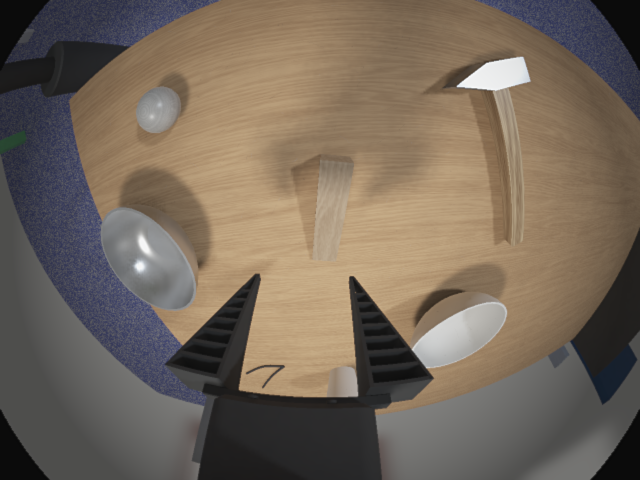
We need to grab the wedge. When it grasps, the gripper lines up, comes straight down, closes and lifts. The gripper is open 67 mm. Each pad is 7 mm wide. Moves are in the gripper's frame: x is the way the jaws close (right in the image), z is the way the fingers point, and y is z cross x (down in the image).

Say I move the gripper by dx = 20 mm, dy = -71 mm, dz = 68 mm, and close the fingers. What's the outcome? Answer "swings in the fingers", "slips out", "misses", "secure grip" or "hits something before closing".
secure grip

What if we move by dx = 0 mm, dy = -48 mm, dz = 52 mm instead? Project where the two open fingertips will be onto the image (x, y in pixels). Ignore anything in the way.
(268, 192) and (347, 193)

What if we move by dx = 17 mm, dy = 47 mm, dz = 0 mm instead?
(287, 316) and (362, 317)

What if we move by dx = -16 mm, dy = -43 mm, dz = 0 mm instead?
(230, 226) and (331, 228)

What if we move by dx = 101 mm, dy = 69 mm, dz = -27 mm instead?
(379, 353) and (443, 346)
